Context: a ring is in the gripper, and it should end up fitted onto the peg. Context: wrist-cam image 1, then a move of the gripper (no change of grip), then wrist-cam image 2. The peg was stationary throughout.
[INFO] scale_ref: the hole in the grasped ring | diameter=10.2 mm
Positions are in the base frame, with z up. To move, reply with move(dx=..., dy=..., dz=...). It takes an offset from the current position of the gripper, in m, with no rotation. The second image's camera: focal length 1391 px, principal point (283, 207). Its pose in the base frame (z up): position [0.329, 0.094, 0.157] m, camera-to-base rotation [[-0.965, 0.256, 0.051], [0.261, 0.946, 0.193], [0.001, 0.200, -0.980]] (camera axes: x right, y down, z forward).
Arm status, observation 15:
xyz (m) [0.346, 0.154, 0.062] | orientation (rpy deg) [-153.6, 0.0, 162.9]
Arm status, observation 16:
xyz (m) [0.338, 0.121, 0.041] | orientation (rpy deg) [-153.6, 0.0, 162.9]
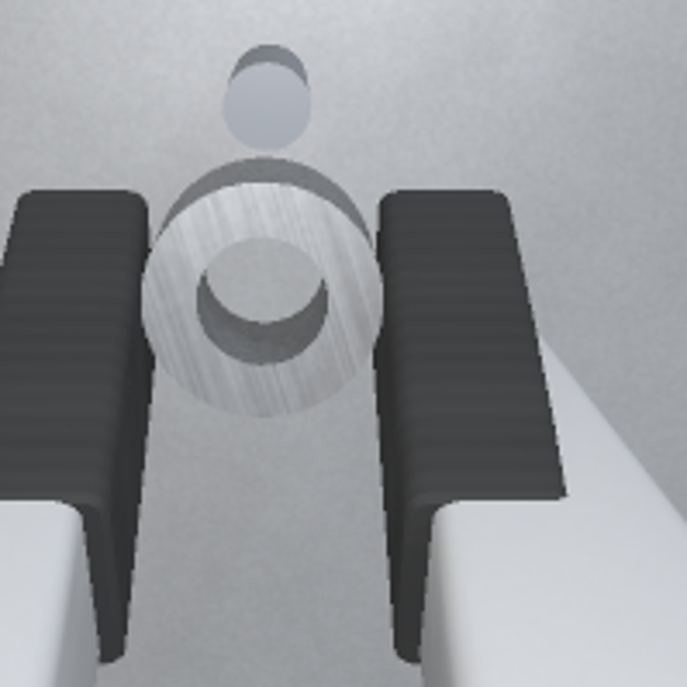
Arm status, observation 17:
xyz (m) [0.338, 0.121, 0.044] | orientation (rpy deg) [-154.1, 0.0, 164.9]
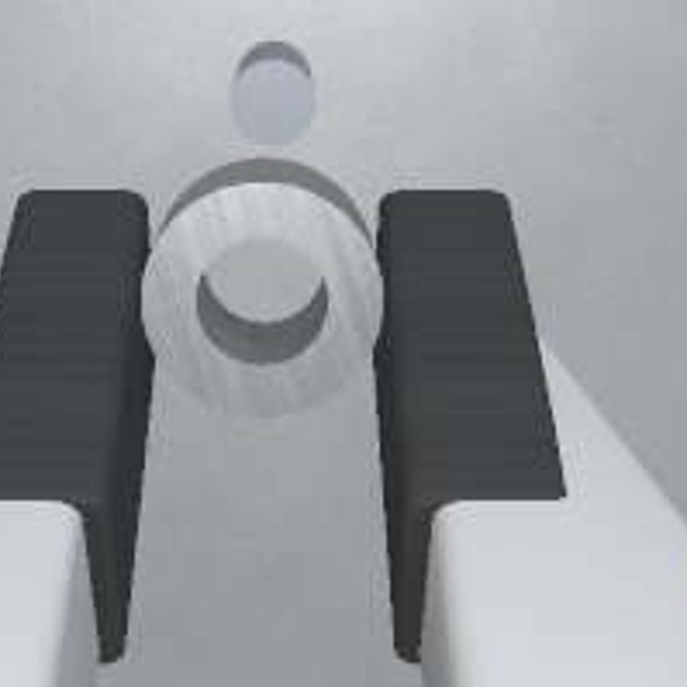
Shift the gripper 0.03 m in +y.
move(dx=0.000, dy=0.030, dz=0.000)

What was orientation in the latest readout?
[-154.1, 0.0, 164.9]
